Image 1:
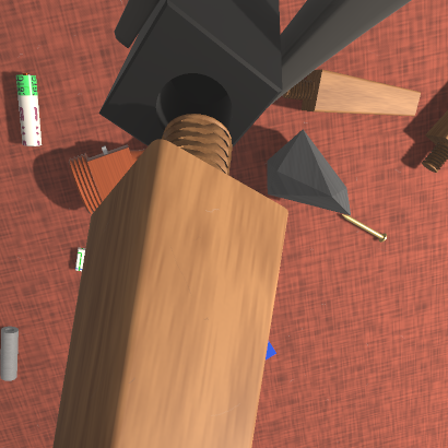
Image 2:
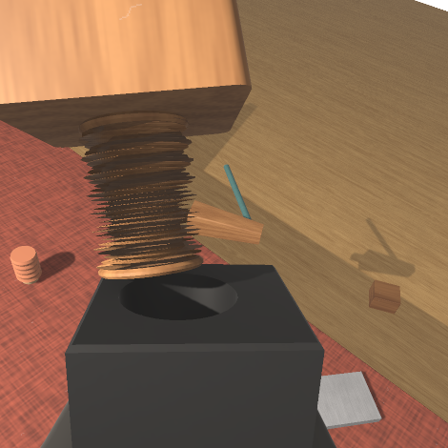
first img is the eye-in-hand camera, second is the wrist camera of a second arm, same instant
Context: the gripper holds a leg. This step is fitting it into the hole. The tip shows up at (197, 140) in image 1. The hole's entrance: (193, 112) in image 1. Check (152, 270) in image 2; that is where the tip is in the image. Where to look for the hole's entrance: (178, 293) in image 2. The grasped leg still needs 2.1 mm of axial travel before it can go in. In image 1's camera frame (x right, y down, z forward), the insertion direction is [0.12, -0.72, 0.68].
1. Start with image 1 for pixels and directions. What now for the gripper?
Swing the leg's back end 14 deg to the near side, pivoting on its tip. Move the leg 2.0 mm left and 5.2 mm to the near side. Then slide it straight in.
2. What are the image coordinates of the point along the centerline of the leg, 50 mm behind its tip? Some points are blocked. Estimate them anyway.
(164, 346)
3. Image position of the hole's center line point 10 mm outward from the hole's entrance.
(188, 134)
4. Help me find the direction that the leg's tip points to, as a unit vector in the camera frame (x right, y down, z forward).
[0.13, -0.87, 0.48]
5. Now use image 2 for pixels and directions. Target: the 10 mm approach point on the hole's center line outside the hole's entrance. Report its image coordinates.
(179, 225)
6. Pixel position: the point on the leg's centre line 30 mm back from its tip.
(126, 60)
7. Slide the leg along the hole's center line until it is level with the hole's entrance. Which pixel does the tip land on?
(152, 283)
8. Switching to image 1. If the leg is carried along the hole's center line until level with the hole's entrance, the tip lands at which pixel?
(198, 135)
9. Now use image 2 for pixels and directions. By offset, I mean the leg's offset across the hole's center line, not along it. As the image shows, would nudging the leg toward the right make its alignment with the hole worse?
No
